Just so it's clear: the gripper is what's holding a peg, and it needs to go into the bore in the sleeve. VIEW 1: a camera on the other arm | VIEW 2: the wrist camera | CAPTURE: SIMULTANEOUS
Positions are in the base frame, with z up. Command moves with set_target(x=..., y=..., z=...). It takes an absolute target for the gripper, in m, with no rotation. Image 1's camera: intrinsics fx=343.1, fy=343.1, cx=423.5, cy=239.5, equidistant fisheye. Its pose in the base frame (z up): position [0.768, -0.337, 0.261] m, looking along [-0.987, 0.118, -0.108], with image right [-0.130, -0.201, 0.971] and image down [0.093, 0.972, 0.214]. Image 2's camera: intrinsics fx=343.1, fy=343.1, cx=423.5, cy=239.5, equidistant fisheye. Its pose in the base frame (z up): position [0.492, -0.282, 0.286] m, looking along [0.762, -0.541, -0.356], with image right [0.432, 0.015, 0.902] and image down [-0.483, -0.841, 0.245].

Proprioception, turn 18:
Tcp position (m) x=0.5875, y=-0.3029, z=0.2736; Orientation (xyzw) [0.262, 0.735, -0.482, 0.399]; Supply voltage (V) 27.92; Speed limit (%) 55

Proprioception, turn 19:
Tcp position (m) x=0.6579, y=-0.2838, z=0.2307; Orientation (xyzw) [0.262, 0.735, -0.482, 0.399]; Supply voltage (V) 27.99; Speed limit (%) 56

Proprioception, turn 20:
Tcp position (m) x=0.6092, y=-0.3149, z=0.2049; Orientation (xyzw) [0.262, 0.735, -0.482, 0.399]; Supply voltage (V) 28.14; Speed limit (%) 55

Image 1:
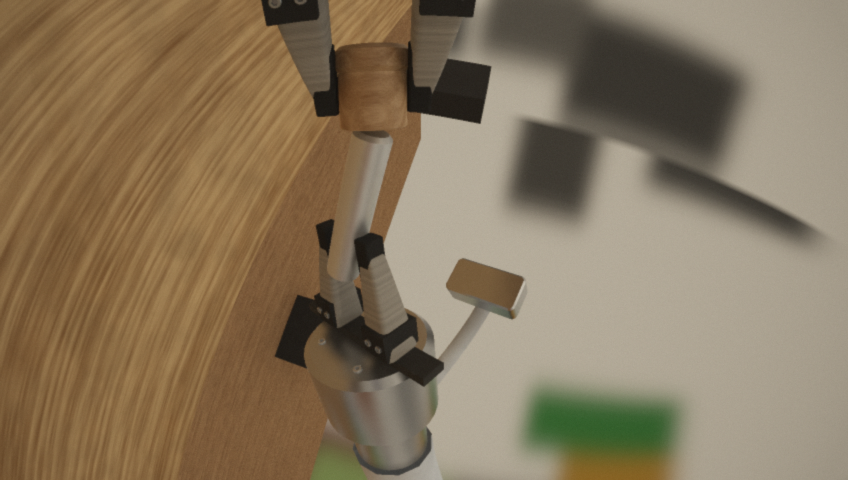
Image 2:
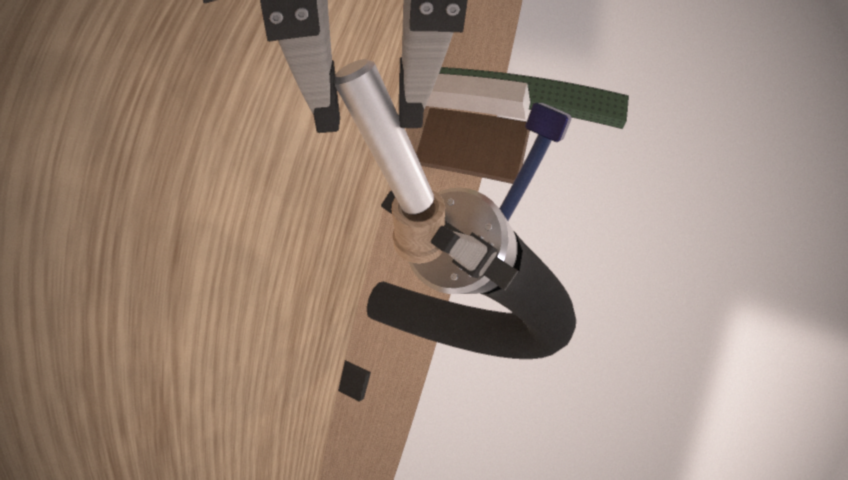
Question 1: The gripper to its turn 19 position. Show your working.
Now at x=0.6092, y=-0.3149, z=0.2049
Move by x=0.0487, y=0.0311, z=0.0258
x: 0.6092 + 0.0487 = 0.6579
y: -0.3149 + 0.0311 = -0.2838
z: 0.2049 + 0.0258 = 0.2307
=> set_target(x=0.6579, y=-0.2838, z=0.2307)

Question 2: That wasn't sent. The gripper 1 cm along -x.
set_target(x=0.5992, y=-0.3149, z=0.2049)

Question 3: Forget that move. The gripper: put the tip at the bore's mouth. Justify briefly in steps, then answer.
Now at x=0.6092, y=-0.3149, z=0.2049
Move by x=0.0007, y=-0.0021, z=-0.0004
x: 0.6092 + 0.0007 = 0.6099
y: -0.3149 - 0.0021 = -0.3170
z: 0.2049 - 0.0004 = 0.2045
=> set_target(x=0.6099, y=-0.3170, z=0.2045)
